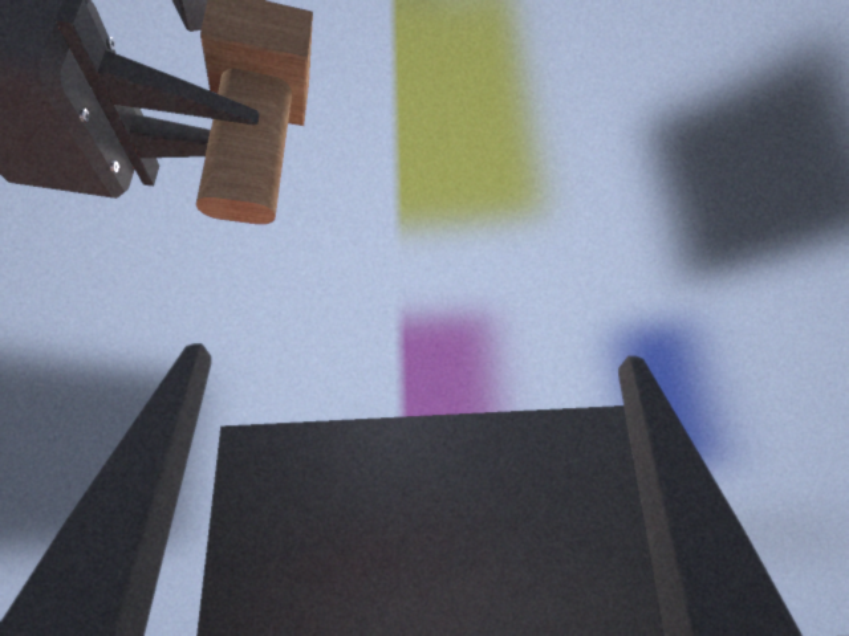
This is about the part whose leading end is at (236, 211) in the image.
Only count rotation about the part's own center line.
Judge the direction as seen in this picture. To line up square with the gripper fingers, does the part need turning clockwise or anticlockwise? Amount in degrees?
Anticlockwise, 3 degrees
